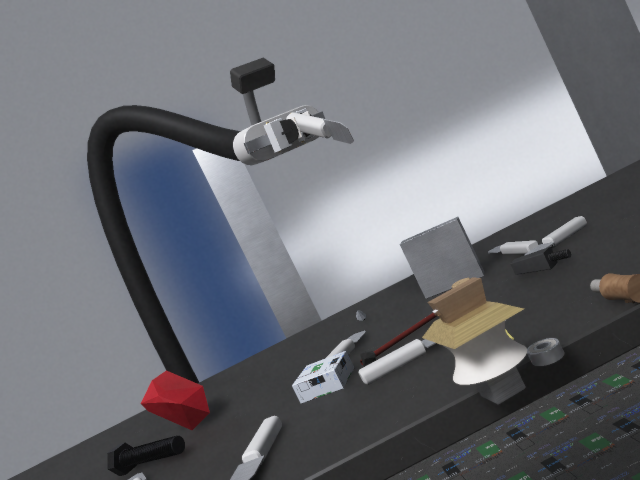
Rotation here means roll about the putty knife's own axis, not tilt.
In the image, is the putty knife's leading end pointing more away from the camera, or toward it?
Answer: toward
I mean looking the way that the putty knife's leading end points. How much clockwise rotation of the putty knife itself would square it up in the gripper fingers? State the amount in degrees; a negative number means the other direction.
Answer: -18
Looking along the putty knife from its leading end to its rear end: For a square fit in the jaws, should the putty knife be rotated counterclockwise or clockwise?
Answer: clockwise
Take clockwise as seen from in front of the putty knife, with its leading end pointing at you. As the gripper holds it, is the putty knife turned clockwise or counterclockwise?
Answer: counterclockwise
